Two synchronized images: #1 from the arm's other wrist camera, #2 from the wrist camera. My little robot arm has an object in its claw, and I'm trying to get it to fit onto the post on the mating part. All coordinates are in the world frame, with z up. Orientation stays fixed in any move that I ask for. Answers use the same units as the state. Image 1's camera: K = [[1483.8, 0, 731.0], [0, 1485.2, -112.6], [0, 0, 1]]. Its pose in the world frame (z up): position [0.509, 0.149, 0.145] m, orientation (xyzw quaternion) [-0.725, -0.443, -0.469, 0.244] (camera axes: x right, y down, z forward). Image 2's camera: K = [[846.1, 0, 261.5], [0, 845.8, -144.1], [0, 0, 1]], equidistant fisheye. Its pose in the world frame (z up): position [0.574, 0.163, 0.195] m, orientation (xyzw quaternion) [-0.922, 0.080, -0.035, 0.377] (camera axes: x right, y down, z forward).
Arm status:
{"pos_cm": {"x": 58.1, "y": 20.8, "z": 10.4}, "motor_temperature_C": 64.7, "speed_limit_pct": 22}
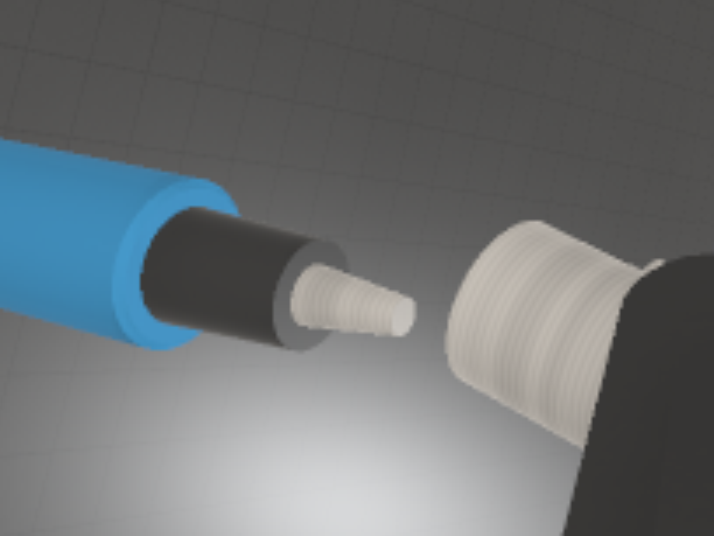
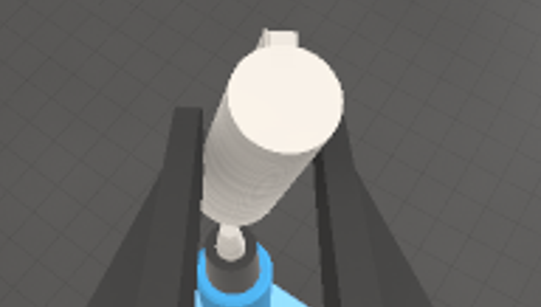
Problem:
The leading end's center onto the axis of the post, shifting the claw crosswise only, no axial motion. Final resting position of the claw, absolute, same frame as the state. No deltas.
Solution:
{"x": 57.9, "y": 20.3, "z": 10.4}
